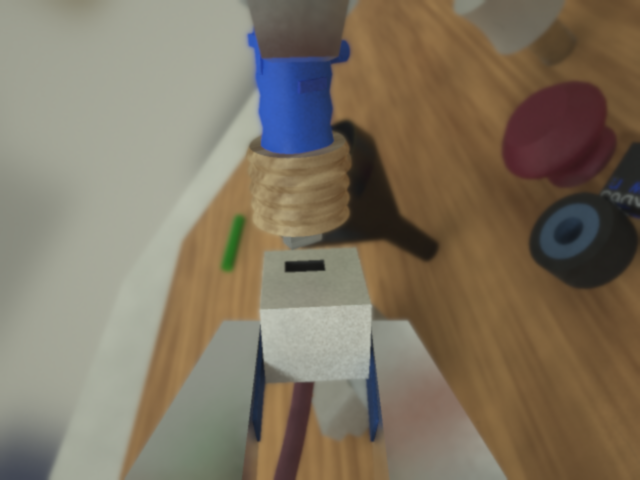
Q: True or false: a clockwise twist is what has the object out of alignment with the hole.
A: False
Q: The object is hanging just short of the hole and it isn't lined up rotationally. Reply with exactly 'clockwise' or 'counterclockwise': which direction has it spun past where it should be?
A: counterclockwise
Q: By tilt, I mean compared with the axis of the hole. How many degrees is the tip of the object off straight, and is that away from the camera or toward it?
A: 1.8°, away from the camera
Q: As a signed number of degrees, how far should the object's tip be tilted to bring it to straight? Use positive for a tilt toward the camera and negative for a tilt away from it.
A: +1.8°
